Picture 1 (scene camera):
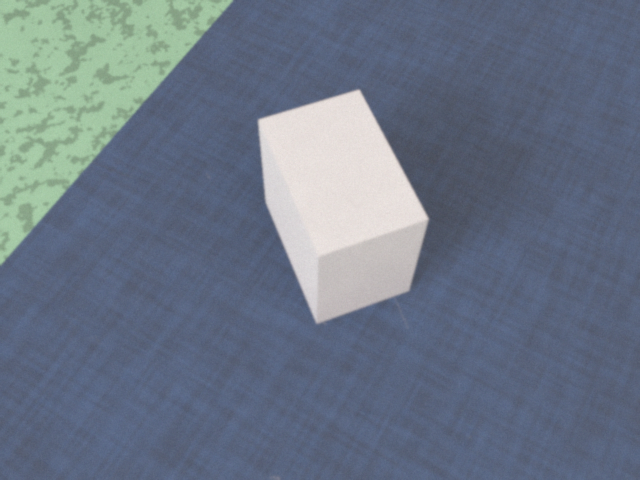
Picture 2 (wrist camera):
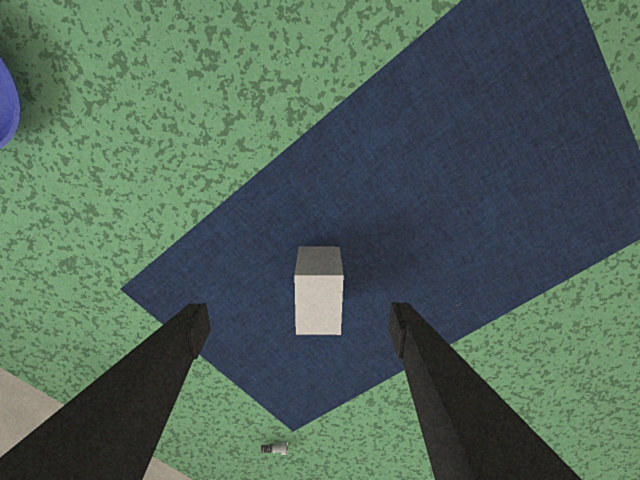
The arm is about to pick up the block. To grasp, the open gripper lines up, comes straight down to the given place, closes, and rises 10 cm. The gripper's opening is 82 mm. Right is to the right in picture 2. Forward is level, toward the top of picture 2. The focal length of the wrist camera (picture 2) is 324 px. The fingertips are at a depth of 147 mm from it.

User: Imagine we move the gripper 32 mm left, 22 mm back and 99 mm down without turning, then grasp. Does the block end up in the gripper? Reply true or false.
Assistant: false

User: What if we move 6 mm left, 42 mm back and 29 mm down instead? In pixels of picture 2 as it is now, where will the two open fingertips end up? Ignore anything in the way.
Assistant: (224, 344) and (364, 344)

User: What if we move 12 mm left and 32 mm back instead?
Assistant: (193, 370) and (359, 369)

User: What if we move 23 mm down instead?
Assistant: (222, 289) and (380, 288)

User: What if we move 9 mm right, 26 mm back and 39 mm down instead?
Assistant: (251, 312) and (388, 311)

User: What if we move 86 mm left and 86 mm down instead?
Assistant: (124, 240) and (242, 240)

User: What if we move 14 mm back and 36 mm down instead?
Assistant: (232, 298) and (375, 297)

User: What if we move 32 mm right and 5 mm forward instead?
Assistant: (277, 306) and (461, 305)

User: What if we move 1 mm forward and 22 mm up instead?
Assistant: (190, 350) and (400, 349)
